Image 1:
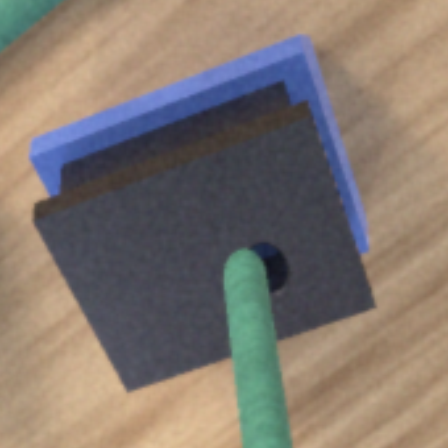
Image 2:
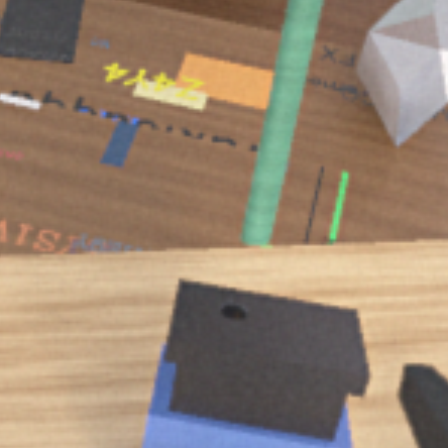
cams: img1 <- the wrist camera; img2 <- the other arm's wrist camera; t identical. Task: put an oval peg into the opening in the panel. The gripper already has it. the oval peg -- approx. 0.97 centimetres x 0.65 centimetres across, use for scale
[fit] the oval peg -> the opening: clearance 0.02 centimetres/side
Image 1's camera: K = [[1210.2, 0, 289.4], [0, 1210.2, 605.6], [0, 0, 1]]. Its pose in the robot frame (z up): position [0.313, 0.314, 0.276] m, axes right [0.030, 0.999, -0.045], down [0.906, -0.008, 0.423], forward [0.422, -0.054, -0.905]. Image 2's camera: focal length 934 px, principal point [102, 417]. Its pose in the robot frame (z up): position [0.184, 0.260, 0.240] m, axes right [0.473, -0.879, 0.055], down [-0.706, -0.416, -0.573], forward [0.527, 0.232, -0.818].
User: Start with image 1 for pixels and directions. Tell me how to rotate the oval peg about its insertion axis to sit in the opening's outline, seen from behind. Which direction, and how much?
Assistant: Counterclockwise, 19 degrees

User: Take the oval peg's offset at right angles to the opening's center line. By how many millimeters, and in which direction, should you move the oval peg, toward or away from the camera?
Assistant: 14.9 mm away from the camera

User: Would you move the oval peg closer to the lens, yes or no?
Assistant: No

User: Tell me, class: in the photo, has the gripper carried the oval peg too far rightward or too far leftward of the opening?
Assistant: It has carried it too far leftward.

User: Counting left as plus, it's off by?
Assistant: 3.9 mm

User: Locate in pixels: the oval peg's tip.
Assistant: [244, 277]

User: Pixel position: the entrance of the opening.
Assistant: [267, 269]

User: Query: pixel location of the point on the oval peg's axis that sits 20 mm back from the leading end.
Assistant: [254, 353]

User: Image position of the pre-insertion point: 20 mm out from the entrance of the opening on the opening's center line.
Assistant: [276, 334]

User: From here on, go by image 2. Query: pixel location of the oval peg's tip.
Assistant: [255, 238]

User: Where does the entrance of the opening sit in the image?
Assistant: [234, 310]

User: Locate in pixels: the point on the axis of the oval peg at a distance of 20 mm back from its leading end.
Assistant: [273, 153]

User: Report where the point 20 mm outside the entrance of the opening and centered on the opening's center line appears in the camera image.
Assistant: [250, 239]

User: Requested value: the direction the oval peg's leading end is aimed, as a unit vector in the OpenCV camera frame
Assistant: [-0.11, 0.84, 0.53]

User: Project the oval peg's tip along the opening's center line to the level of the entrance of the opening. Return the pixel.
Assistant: [233, 336]

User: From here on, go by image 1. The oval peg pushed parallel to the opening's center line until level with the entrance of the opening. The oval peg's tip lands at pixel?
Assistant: [235, 194]

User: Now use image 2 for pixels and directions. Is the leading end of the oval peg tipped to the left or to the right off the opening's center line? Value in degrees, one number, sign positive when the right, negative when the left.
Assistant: 1
